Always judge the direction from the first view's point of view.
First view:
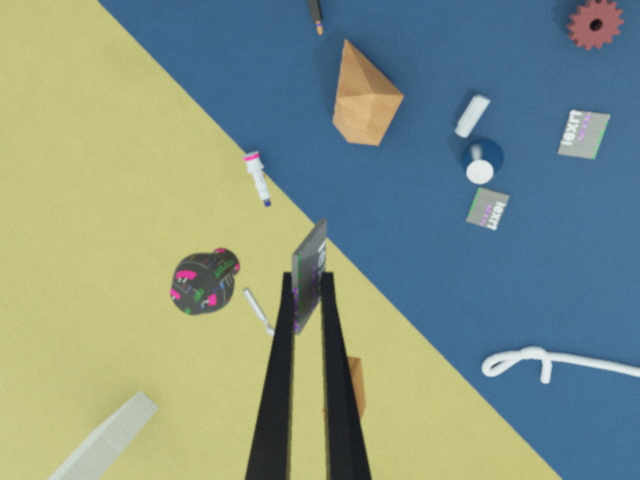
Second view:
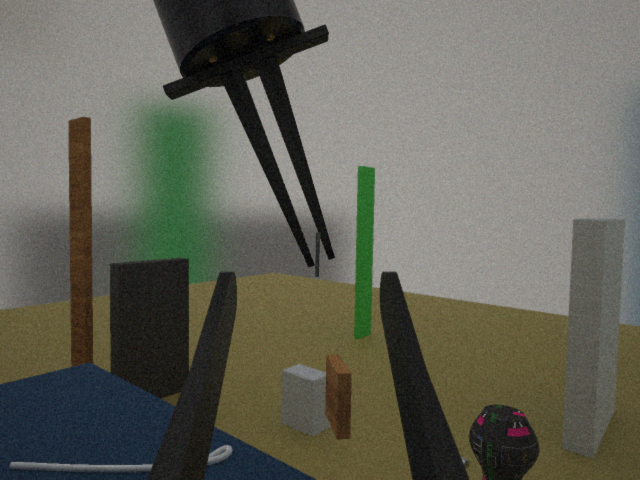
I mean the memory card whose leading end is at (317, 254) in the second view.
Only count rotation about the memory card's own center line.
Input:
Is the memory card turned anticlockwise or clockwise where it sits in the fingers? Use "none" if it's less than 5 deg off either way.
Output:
Clockwise
